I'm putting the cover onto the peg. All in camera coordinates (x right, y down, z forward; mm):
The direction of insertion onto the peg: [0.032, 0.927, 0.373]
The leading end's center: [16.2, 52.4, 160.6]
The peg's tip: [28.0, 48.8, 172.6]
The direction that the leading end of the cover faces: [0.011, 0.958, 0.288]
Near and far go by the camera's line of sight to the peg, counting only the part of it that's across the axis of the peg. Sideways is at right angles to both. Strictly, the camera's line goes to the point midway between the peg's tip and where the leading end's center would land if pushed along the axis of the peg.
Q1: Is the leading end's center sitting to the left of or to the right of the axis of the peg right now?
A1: left
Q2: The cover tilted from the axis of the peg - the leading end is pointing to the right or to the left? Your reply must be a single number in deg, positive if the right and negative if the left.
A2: 0
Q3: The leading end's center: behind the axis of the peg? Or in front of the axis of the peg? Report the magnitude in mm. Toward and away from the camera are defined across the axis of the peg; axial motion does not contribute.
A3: 13.9 mm in front
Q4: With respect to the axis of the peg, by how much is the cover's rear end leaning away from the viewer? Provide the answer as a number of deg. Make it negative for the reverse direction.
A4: 5
